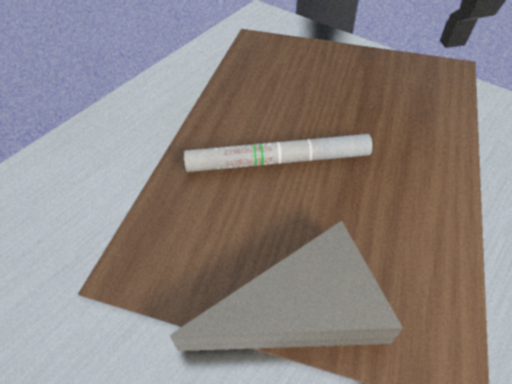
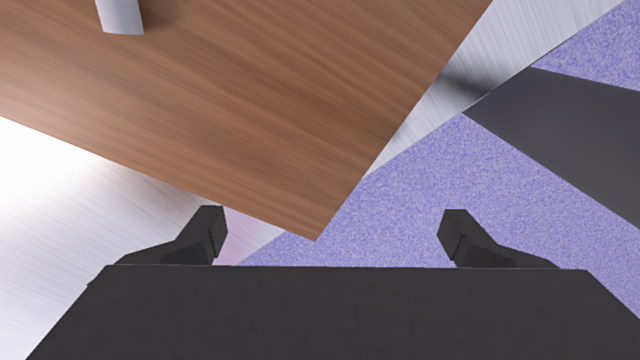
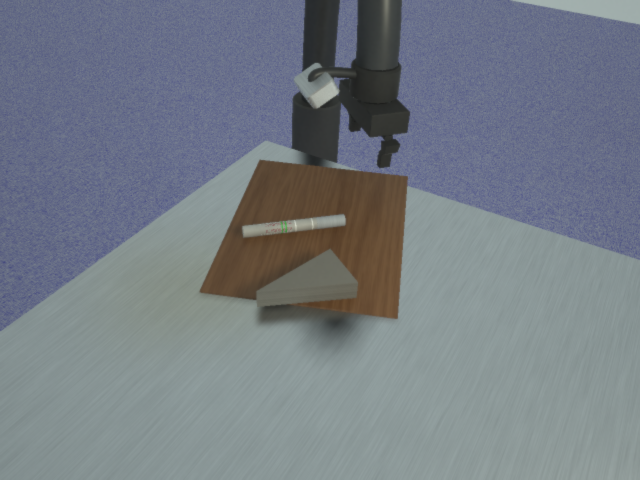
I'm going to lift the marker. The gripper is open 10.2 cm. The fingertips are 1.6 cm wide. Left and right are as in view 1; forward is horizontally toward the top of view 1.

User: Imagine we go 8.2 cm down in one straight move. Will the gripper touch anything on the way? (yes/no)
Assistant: yes
